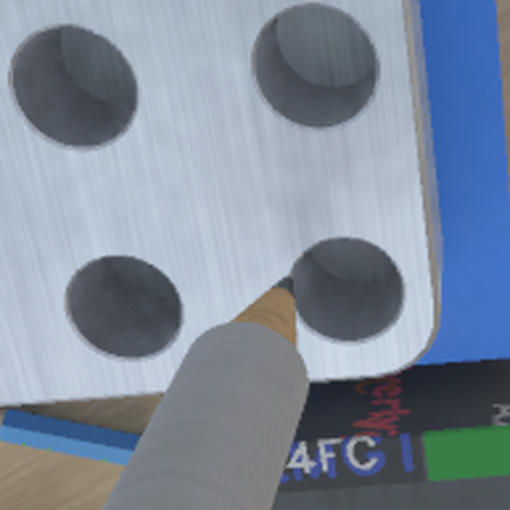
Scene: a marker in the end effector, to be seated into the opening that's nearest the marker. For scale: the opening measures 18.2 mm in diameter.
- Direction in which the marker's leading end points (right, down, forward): [0.03, -0.45, 0.89]

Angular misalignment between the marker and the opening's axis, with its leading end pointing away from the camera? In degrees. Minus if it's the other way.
-1

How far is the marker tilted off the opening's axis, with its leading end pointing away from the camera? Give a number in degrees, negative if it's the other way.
-1
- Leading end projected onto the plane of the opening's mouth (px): (290, 270)
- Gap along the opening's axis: 4.4 mm

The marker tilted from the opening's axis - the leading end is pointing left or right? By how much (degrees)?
3° right
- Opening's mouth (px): (346, 292)
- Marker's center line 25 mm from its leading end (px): (256, 353)
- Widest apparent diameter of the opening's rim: 113 px
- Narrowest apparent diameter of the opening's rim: 101 px
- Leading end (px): (287, 281)

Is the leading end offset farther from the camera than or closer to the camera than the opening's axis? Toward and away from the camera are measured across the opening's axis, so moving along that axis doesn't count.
Closer

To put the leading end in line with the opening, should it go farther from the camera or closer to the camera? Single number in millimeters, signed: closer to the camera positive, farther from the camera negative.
-1.3
